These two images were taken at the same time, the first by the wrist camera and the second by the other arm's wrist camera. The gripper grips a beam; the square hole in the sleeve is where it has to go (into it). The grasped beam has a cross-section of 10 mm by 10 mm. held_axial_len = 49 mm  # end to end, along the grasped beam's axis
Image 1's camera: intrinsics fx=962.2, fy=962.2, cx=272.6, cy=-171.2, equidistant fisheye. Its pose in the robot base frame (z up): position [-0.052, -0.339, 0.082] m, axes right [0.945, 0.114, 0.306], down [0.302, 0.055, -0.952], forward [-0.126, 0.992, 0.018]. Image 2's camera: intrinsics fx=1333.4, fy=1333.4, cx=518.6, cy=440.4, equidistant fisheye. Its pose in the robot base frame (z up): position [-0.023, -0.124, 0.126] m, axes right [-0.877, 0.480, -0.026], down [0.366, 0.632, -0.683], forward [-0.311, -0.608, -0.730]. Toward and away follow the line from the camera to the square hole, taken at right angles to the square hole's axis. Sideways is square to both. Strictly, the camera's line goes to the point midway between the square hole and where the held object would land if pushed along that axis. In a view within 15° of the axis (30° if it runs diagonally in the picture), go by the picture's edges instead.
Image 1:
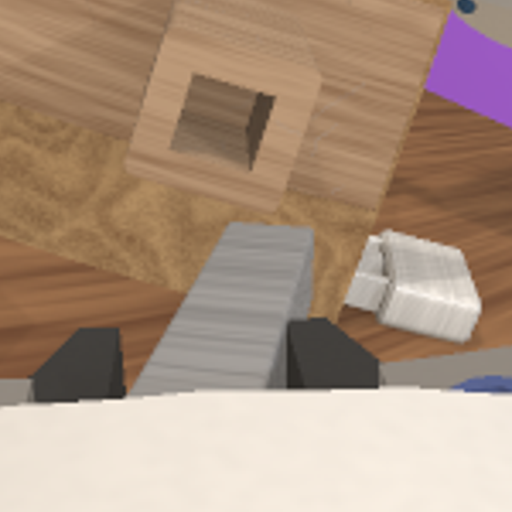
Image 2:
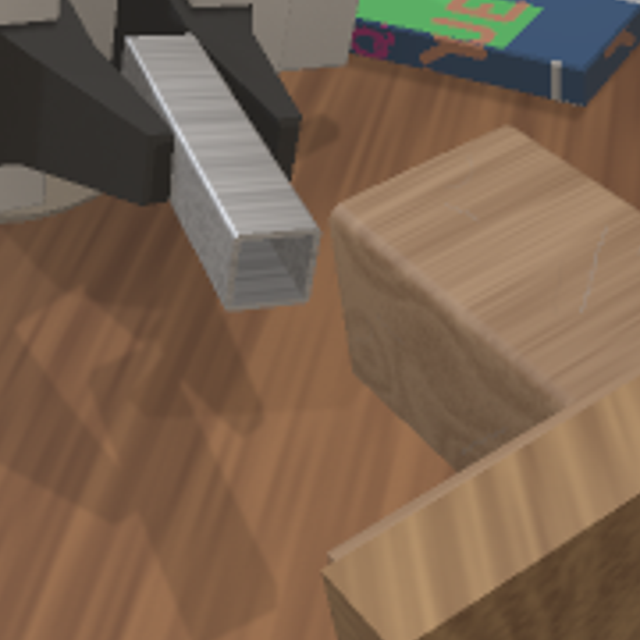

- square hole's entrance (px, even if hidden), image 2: (432, 252)
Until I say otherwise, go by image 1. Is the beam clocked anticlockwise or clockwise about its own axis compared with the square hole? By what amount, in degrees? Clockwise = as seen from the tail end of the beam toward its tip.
17° anticlockwise
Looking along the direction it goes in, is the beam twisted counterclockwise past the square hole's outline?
Yes.
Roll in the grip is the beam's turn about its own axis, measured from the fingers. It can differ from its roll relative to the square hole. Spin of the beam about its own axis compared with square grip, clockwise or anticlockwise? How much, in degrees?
4° clockwise
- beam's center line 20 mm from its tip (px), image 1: (239, 337)
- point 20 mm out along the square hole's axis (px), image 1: (223, 177)
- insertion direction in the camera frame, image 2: [0.63, 0.56, -0.54]
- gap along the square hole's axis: 19 mm
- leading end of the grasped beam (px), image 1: (269, 264)
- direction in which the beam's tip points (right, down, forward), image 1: [0.14, 0.07, 0.99]
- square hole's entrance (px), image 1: (222, 124)
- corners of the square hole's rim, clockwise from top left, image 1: (193, 72), (276, 97), (250, 173), (168, 150)
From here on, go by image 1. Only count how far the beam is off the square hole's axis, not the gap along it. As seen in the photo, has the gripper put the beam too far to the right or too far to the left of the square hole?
It has put it too far to the right.
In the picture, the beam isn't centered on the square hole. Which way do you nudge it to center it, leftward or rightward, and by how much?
Leftward, 4 mm
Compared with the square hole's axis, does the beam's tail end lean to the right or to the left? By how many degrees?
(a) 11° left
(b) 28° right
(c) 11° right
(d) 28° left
a
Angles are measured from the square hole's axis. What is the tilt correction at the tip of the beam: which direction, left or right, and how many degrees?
Left, 11°
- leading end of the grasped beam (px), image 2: (272, 270)
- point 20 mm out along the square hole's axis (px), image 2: (322, 164)
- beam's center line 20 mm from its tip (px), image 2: (218, 176)
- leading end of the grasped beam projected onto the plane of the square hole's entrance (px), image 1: (261, 203)
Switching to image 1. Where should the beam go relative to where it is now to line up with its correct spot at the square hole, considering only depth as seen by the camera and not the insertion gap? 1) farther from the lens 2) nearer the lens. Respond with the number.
2
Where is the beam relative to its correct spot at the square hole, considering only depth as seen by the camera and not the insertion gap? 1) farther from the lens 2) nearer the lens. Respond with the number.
1
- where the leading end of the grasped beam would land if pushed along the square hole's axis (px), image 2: (370, 361)
